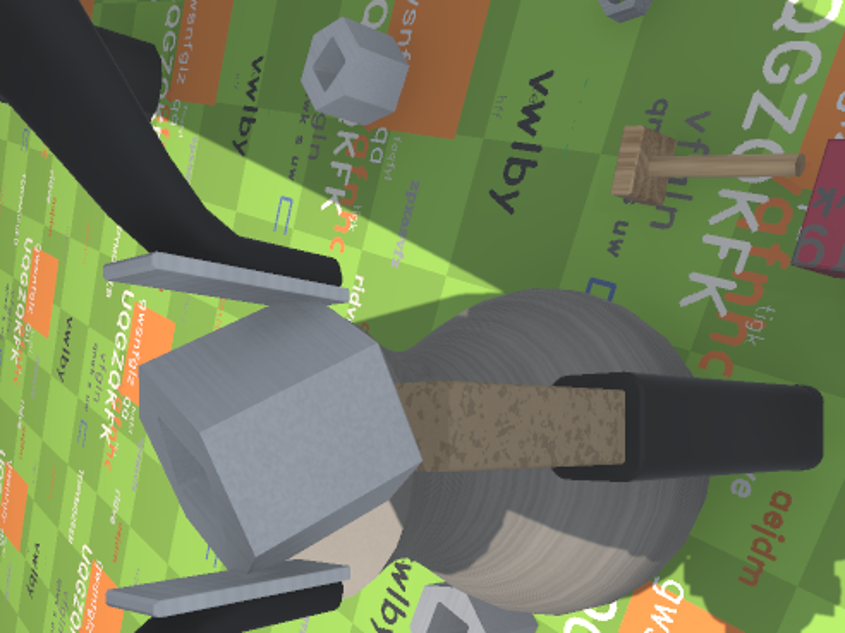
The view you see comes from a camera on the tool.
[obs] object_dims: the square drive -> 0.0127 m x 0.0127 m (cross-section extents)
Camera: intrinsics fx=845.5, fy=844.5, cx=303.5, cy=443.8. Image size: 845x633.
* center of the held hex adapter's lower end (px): (349, 397)
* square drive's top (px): (415, 426)
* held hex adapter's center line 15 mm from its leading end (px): (251, 449)
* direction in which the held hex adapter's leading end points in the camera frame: [0.83, -0.44, 0.34]
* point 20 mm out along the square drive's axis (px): (306, 426)
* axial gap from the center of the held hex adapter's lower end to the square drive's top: 14.9 mm
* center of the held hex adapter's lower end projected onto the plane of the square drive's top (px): (428, 400)
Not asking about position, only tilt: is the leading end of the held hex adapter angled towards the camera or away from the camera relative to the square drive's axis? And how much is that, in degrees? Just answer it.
15° towards
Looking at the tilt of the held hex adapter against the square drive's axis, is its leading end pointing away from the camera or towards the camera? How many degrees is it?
15° towards
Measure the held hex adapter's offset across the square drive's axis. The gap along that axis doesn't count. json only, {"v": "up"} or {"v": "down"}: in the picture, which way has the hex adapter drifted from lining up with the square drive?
{"v": "up"}
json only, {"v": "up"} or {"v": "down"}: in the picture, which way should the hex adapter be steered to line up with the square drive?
{"v": "down"}
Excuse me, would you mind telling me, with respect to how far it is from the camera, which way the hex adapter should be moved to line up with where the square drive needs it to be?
Farther from the camera
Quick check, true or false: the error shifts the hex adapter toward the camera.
True
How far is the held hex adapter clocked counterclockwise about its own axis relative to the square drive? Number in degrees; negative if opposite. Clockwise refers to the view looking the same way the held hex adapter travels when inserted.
-31
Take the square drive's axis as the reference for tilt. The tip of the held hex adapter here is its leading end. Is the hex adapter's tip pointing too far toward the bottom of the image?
No
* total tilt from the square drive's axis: 30°
